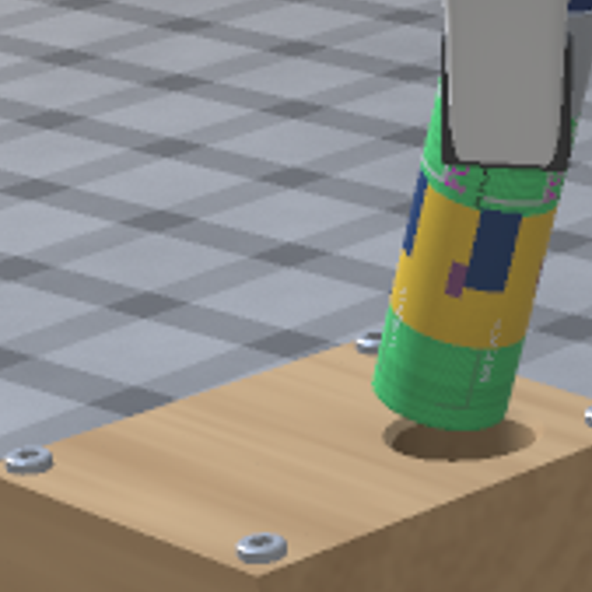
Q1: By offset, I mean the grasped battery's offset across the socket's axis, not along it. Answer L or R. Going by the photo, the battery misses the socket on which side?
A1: L

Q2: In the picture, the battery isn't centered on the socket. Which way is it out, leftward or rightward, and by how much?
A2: Leftward, 3.3 mm

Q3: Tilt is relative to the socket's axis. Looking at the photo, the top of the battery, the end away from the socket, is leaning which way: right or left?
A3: right

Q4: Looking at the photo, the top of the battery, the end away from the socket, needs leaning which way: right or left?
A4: left

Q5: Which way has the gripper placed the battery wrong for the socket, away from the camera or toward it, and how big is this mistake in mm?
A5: Away from the camera, 4.0 mm.

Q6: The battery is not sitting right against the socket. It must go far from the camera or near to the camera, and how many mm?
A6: Near to the camera, by 4.0 mm.

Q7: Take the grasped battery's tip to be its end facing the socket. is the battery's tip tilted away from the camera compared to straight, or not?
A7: yes
